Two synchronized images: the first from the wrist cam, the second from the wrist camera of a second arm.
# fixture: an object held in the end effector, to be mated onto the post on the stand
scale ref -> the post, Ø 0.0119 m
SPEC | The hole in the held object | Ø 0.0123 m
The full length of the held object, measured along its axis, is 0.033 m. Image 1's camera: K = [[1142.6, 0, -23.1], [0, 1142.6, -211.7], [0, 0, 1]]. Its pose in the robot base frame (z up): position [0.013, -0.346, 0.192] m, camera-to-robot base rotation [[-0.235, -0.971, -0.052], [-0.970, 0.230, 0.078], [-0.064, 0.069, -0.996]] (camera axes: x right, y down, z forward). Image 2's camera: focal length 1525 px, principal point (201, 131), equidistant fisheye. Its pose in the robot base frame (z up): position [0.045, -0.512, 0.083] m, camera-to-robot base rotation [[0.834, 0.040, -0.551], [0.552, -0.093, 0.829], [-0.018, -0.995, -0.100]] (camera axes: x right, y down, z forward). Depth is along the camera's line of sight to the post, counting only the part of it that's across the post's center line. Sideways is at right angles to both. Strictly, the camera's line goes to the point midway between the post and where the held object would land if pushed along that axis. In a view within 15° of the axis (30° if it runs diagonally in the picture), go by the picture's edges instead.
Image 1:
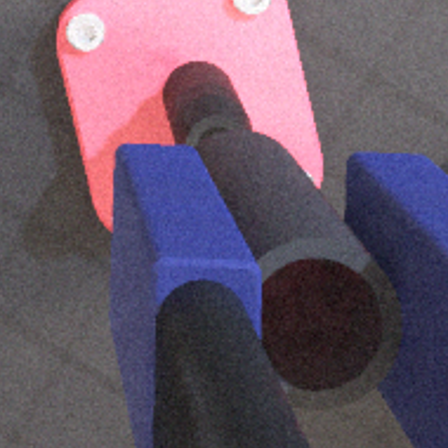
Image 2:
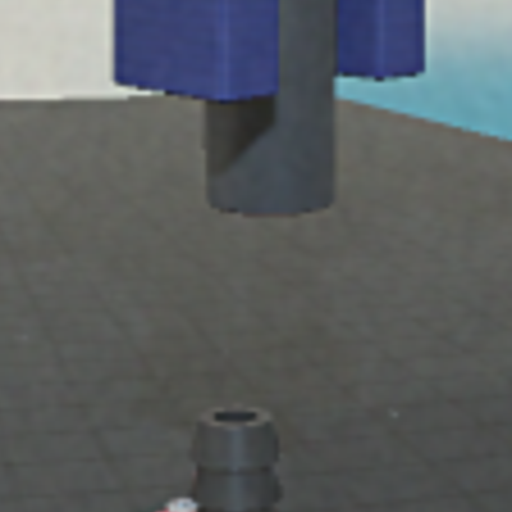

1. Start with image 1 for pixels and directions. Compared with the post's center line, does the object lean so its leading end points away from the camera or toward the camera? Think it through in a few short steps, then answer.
Leading end at (239, 193)
30 mm back along its center line: (305, 307)
If it were straight, that would be at (291, 326)
The difference has a component of 13.2 px toward the camera
At about 10.26 px/mm, that's 13.2 / 10.26 = 1.3 mm
Its rear end leans asin(1.3 / 30) = 2° that way, so its leading end points away from the camera
Answer: away
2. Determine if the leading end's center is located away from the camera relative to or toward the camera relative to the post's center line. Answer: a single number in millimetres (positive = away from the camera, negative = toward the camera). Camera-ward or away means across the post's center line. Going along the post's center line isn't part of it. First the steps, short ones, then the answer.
Image 1: leading end at (239, 193), post at (218, 146)
Image 2: leading end at (270, 201), post at (235, 416)
Let g be the gap along the axis, d the offset away from image 1's camera, and s the offset to the right in image 1
s ≈ 0.4 mm
In image 1 it looks 5.9 mm out along the axis: 0.38 g + 0.92 d = 5.9
In image 2 it looks 26.2 mm out along the axis: 0.96 g + 0.12 d - 0.26 s = 26.2
Solving: g = 28.0 mm, d = -5.2 mm
Answer: -5.2
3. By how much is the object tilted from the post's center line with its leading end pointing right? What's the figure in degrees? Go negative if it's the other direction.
-4
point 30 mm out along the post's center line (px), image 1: (254, 241)
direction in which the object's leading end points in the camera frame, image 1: [0.02, -0.01, 1.00]
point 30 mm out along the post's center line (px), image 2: (231, 184)
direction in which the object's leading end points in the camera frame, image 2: [0.01, 0.98, 0.18]
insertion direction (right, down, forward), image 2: [0.02, 0.99, 0.10]
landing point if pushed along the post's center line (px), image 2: (272, 421)
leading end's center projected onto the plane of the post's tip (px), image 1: (207, 112)
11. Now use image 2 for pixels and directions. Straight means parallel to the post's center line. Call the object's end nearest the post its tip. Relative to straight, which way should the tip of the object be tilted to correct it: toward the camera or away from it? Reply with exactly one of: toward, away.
toward
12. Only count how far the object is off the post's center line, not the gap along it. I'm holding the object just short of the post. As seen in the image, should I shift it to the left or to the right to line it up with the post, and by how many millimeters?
To the left, 4.7 mm
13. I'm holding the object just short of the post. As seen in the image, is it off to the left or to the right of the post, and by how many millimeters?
To the right, 4.7 mm
